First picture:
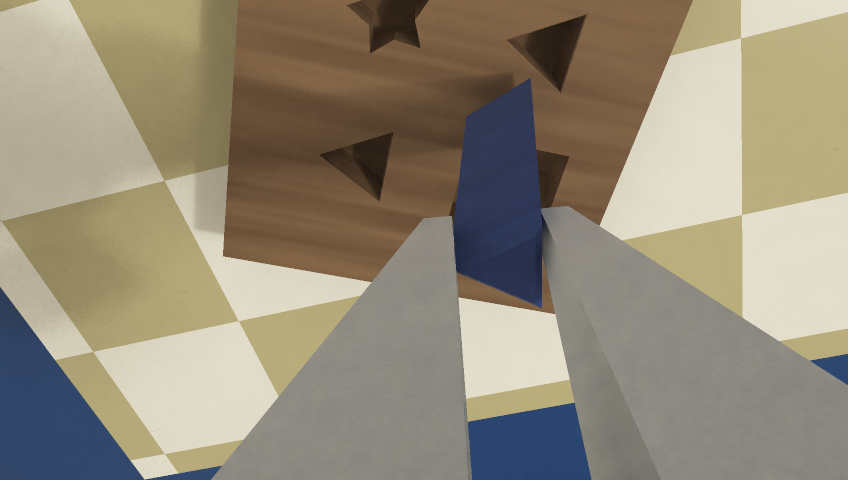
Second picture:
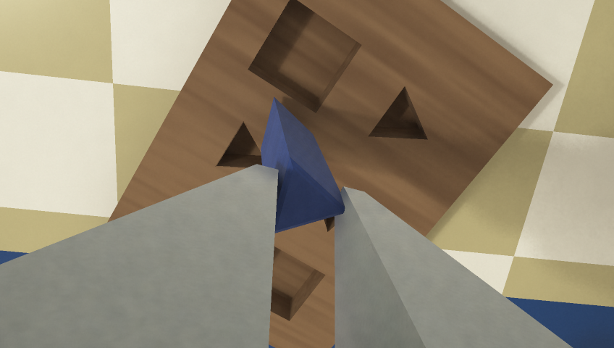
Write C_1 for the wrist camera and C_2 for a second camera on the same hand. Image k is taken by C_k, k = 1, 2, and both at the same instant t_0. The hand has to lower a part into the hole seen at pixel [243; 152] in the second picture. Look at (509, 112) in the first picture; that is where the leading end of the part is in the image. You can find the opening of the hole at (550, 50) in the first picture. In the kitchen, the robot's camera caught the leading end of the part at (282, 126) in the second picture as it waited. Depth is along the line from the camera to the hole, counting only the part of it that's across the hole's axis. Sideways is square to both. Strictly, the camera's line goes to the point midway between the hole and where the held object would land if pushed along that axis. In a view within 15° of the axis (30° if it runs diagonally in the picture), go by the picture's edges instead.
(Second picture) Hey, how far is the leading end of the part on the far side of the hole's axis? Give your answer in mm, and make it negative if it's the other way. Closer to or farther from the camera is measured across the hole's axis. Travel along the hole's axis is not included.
-14.6
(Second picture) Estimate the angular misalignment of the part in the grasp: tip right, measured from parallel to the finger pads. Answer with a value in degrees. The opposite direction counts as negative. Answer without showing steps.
-6
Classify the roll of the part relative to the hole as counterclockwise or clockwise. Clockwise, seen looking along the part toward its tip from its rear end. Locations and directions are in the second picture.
Counterclockwise
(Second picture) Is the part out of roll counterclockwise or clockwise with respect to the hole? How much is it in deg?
Counterclockwise, 18 degrees
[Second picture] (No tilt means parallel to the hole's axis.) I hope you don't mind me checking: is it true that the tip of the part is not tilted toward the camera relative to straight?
Yes
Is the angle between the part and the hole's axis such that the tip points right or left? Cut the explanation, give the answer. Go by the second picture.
Left
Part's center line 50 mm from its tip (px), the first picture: (510, 218)
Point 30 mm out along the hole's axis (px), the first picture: (573, 90)
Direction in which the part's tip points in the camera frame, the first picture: [0.10, -0.58, 0.81]
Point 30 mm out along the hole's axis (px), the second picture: (231, 184)
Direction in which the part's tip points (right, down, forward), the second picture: [-0.12, -0.35, 0.93]
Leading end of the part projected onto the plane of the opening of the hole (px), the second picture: (282, 123)
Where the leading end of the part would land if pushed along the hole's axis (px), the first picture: (507, 108)
